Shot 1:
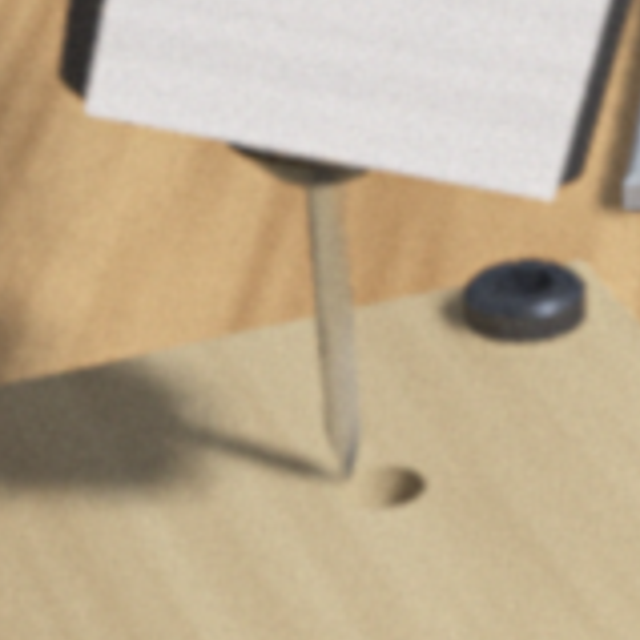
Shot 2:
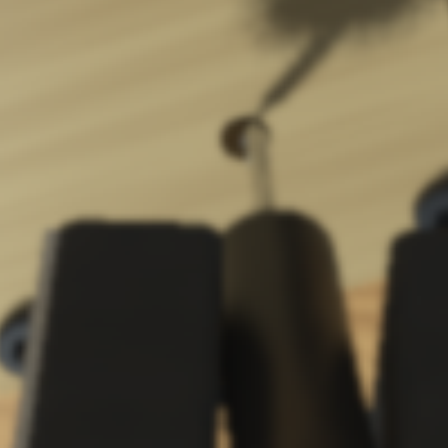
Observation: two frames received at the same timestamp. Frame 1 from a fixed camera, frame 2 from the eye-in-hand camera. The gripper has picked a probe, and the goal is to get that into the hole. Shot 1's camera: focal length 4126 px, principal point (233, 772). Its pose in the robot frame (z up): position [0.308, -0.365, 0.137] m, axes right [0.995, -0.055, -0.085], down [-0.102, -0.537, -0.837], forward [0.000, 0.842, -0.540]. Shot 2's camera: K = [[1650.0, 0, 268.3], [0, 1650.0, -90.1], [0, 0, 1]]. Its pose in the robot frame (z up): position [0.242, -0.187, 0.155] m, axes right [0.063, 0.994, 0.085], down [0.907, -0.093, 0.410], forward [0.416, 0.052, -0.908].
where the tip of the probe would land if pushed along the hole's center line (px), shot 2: (253, 120)
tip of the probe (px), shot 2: (253, 121)

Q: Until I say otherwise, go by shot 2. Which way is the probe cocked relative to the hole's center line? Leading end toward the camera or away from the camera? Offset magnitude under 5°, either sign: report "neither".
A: neither
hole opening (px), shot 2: (245, 138)

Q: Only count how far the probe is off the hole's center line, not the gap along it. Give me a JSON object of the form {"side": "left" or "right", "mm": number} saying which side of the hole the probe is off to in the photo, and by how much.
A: {"side": "right", "mm": 0.8}
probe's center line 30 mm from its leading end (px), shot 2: (287, 354)
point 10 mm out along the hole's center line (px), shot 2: (254, 205)
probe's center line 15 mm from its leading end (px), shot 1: (325, 209)

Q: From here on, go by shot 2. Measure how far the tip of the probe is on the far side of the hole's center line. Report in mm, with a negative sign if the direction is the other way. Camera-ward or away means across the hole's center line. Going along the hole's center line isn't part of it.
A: -1.6

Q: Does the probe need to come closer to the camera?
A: No.
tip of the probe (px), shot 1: (347, 480)
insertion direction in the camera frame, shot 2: [-0.09, -0.41, 0.91]
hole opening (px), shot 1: (382, 487)
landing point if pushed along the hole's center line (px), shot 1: (347, 483)
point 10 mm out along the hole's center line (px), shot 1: (368, 308)
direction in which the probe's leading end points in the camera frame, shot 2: [-0.09, -0.41, 0.91]
